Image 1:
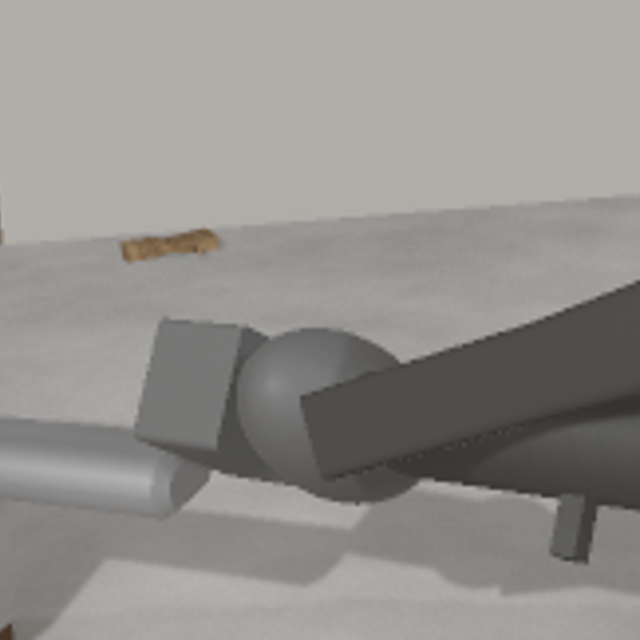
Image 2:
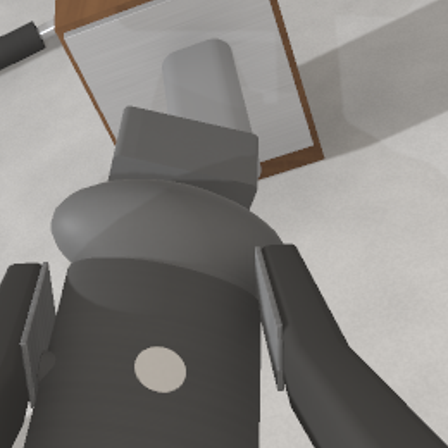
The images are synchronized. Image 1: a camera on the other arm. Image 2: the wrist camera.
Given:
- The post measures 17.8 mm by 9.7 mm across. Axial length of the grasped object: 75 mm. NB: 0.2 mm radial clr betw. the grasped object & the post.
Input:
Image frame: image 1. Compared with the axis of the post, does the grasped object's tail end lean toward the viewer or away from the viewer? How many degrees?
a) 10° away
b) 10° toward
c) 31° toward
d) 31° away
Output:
b
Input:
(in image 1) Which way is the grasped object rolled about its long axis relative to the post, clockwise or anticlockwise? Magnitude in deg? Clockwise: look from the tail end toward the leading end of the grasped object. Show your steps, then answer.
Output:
Across its leading end, its midline runs from [182, 458] to [209, 340]
Matched to the post, that would run from [202, 456] to [189, 341]
So it's rolled about 32° clockwise
Final answer: Clockwise, 32°
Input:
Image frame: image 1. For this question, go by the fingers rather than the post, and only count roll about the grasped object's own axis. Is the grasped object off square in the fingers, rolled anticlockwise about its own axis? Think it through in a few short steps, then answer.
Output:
Across its leading end, its midline runs from [182, 458] to [209, 340]
Square in the fingers, that would run from [192, 459] to [200, 338]
So it's rolled about 16° clockwise
Final answer: No
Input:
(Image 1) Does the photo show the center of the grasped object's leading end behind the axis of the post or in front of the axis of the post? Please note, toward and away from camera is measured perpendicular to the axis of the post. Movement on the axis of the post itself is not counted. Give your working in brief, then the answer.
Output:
Image 1: leading end at [196, 399], post at [191, 477]
Image 2: leading end at [182, 153], post at [219, 184]
Let g be the gap along the axis, d the offset away from image 1's camera, and s the offset downward in image 1
s ≈ -11.4 mm
In image 1 it looks -0.4 mm out along the axis: 0.9 g + 0.44 d + 0.01 s = -0.4
In image 2 it looks -5.9 mm across the axis (right is positive): 0.98 d - 0.22 s = -5.9
Solving: g = 3.9 mm, d = -8.6 mm
Final answer: In front
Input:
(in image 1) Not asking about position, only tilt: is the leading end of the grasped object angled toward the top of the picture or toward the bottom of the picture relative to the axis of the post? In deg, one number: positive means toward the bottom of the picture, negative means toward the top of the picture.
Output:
-2
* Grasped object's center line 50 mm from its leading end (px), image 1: [522, 440]
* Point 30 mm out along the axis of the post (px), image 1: [385, 499]
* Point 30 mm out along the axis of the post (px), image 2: [240, 295]
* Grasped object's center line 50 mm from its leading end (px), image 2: [154, 375]
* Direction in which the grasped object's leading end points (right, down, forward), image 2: [0.11, -0.68, 0.72]
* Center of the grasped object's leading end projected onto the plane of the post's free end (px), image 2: [180, 140]
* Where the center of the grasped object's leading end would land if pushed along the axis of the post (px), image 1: [171, 397]
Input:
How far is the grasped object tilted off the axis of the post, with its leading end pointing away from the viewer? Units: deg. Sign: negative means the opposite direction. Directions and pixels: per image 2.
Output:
0
